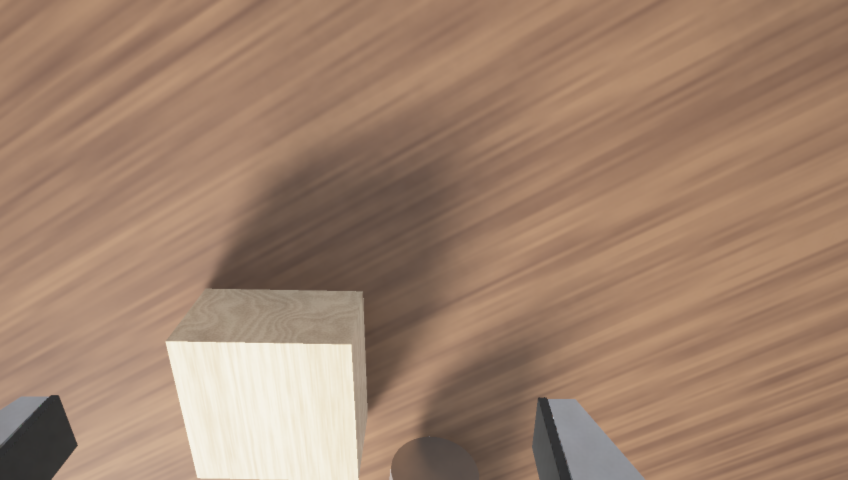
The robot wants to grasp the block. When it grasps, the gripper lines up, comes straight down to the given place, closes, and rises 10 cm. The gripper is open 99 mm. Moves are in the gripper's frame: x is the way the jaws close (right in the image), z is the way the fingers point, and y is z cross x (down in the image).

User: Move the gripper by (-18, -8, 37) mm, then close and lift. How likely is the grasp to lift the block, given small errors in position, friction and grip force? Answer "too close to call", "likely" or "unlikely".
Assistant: too close to call

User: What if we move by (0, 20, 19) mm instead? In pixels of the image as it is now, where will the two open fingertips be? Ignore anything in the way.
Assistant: (137, 425) and (514, 427)

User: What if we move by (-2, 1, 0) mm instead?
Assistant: (61, 423) and (523, 425)
